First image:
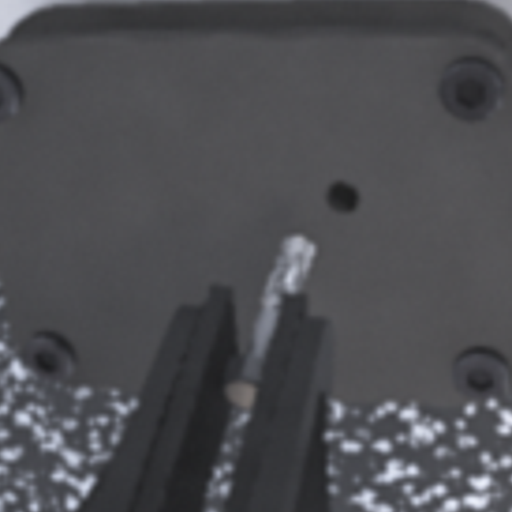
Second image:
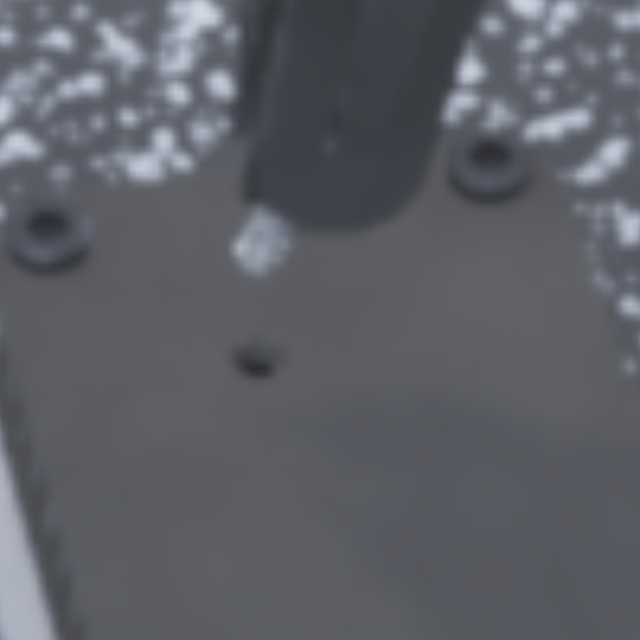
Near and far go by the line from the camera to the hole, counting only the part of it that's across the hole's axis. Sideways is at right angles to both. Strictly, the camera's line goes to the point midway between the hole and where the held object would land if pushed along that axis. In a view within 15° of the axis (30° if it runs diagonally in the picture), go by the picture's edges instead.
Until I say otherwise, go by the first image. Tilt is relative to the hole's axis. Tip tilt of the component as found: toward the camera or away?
As found, the tip is tilted 22° toward the camera.
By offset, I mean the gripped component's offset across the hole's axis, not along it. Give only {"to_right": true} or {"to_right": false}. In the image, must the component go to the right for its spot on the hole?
{"to_right": true}
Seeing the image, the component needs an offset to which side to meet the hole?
The right
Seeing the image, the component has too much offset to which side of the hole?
The left
